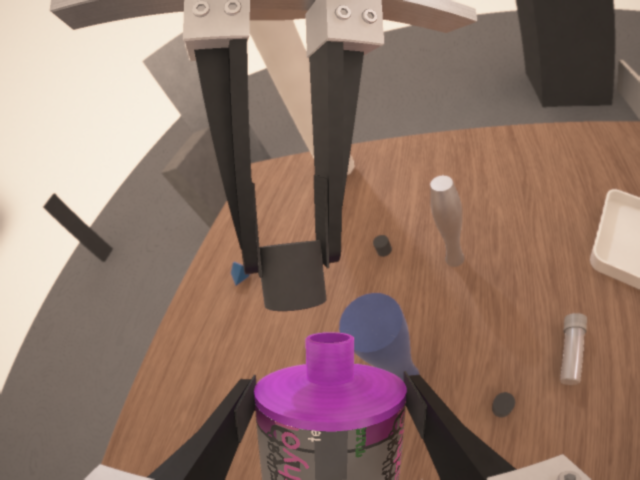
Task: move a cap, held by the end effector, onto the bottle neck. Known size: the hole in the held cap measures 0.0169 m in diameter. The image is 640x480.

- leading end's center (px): (295,303)
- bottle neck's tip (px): (329,337)
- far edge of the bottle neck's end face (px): (328,332)
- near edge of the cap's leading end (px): (294,310)
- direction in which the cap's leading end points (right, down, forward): [0.11, 0.99, 0.03]
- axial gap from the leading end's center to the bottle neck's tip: 12.6 mm
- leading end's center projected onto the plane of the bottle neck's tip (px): (296,341)
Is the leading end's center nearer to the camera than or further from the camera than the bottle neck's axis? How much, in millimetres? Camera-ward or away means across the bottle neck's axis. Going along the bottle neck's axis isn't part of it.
4.6 mm nearer
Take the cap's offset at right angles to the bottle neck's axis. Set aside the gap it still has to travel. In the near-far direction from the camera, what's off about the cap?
It's too near the camera.
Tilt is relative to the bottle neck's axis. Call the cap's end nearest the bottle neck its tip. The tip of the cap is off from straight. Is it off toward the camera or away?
away
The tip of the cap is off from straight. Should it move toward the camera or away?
toward
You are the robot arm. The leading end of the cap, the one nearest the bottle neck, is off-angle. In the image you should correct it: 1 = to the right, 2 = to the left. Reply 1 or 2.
2
